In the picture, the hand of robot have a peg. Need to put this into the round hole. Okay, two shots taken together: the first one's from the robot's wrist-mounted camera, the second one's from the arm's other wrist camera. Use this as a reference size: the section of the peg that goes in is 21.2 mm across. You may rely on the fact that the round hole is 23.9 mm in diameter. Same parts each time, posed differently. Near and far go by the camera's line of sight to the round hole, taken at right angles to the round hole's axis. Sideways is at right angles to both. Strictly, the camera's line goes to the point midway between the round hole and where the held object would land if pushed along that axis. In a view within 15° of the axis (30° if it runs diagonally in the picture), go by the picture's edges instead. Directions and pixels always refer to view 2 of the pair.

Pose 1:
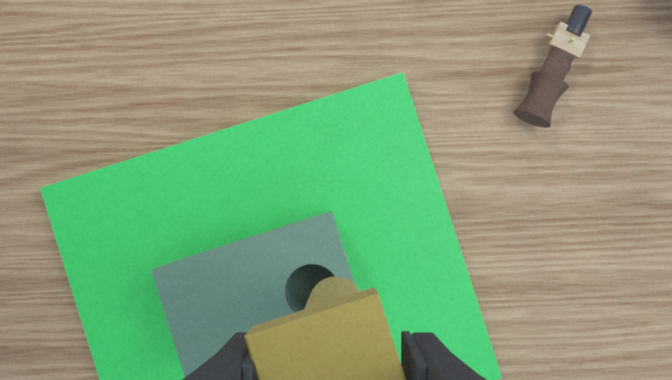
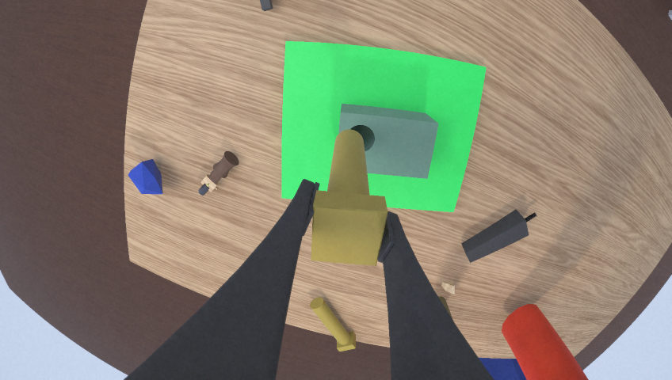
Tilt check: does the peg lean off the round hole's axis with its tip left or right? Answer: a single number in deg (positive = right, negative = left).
+0.8
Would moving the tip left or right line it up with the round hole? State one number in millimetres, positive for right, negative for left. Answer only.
+9
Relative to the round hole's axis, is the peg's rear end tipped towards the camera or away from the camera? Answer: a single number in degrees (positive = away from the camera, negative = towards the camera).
+2.1
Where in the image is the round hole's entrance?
(360, 138)
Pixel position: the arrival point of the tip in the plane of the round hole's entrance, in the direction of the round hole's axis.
(349, 133)

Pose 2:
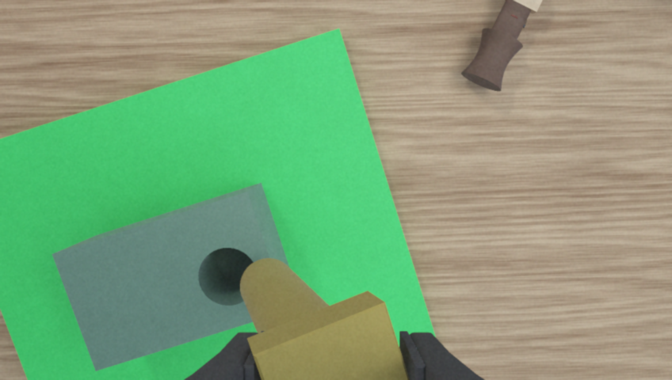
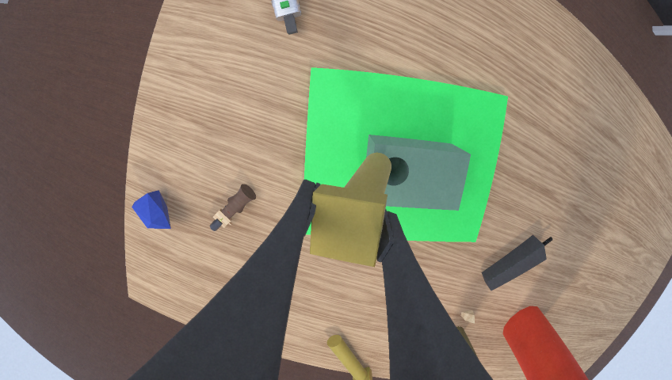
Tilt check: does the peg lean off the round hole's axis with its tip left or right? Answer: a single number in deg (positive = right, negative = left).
+11.1
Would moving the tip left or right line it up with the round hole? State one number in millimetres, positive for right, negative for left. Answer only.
+9
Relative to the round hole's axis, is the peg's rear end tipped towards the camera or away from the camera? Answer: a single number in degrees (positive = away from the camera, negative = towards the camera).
-9.6
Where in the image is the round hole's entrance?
(394, 171)
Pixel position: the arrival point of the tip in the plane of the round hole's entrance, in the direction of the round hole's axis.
(375, 162)
